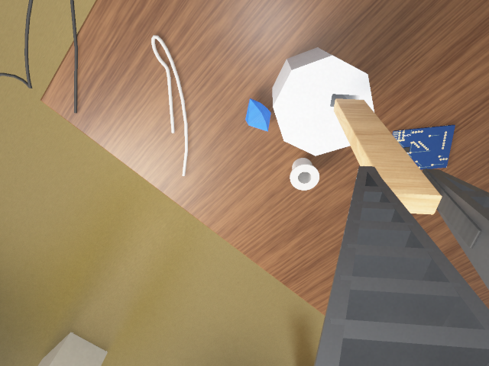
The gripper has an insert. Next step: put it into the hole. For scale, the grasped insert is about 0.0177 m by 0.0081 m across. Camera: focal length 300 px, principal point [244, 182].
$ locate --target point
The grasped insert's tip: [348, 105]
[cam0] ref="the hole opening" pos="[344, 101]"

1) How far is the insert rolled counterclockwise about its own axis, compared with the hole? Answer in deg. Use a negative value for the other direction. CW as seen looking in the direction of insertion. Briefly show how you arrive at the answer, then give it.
Across its tip, its midline runs from [334, 105] to [363, 106]
Matched to the hole, that would run from [334, 104] to [363, 106]
So it's rolled about 2° counterclockwise
So: 2

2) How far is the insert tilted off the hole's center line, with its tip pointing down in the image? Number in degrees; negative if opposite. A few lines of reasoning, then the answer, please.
Tip at [348, 105]
50 mm back along its center line: [370, 139]
If it were straight, that would be at [372, 131]
The difference has a component of 8.3 px down in the image
At about 2.01 px/mm, that's 8.3 / 2.01 = 4.1 mm
Its tail end leans asin(4.1 / 50) = 5° that way, so its tip points up in the image
So: -5

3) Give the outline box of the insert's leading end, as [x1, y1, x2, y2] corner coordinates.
[333, 98, 364, 112]

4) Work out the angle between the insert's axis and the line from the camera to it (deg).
23°

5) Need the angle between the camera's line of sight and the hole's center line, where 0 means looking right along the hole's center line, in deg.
19°

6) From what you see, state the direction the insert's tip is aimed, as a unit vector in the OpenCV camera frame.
[0.08, -0.55, 0.83]

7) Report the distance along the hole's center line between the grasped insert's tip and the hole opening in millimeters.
11.4 mm

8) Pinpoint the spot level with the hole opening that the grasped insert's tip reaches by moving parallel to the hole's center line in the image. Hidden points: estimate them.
[344, 101]
